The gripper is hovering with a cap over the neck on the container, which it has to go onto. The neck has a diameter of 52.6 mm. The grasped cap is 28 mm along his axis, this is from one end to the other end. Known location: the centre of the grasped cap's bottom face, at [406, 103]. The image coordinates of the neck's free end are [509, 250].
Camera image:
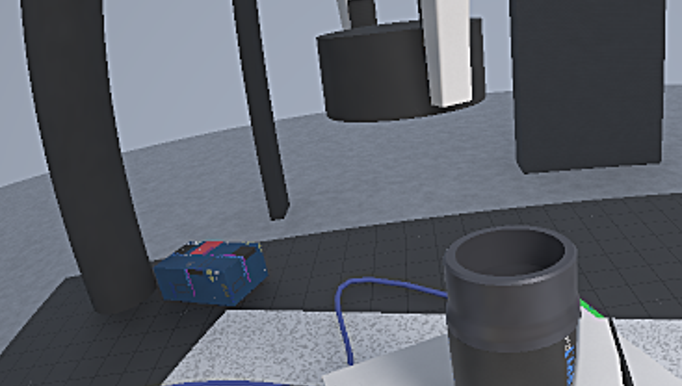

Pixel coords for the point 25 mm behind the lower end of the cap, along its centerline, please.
[399, 34]
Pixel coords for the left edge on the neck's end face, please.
[445, 256]
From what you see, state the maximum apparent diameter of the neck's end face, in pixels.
129 px
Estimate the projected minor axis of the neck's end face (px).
55 px
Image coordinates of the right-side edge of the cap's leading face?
[486, 95]
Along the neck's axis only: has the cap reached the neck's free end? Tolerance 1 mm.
No
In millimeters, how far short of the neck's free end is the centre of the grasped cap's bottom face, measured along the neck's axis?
61.0 mm
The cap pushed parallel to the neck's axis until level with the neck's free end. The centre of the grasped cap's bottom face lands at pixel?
[423, 255]
